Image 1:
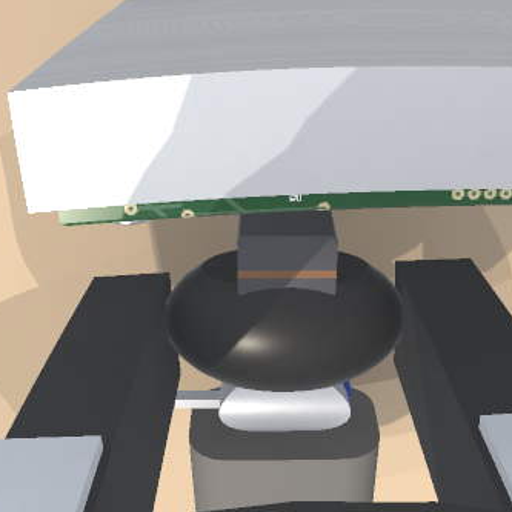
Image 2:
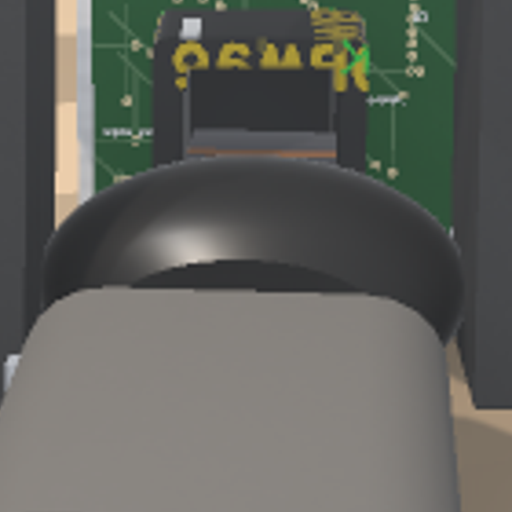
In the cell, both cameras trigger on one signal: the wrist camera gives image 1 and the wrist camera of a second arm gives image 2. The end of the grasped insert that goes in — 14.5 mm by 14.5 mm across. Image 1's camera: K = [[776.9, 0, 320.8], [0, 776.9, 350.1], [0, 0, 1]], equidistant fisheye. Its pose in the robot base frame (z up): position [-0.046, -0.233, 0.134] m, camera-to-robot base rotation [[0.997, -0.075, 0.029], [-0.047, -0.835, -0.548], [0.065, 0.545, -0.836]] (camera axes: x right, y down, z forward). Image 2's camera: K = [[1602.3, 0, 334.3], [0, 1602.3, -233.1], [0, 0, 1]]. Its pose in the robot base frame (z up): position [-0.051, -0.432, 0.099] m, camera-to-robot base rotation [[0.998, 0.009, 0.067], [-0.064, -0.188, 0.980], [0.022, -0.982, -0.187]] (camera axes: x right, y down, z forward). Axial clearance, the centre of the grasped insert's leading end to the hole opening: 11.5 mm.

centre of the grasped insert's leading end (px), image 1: (286, 216)
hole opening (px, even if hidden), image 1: (278, 146)
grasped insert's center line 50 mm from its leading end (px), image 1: (283, 468)
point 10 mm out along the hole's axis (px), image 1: (281, 210)
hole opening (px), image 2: (259, 140)
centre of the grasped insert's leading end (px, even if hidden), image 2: (264, 195)
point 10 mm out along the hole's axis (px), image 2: (258, 180)
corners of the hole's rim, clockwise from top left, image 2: (185, 69), (335, 70), (331, 209), (184, 208)
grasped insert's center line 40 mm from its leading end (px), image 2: (233, 426)
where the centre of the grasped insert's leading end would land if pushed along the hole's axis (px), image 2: (265, 147)
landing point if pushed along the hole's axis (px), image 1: (283, 144)

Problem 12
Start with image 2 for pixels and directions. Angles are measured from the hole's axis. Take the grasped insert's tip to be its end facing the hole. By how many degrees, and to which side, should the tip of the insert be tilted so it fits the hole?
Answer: 3° to the left

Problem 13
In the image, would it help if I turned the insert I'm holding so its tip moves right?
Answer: No

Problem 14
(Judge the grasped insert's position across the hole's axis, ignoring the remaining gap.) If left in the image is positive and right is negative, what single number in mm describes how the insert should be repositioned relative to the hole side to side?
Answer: +0.7 mm

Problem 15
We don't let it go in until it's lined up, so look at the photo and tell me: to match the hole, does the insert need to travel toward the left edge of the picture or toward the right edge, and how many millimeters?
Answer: Toward the left edge, 0.7 mm

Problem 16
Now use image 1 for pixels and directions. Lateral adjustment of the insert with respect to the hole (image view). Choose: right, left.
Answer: Left

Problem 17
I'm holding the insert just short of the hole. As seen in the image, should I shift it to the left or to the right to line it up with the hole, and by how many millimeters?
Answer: To the left, 0.7 mm

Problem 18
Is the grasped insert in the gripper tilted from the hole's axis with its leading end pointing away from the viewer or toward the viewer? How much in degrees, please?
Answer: 0 degrees

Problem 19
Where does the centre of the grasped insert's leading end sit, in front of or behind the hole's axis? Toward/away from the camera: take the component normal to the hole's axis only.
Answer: behind

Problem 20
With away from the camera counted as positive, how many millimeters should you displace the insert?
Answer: -0.9 mm
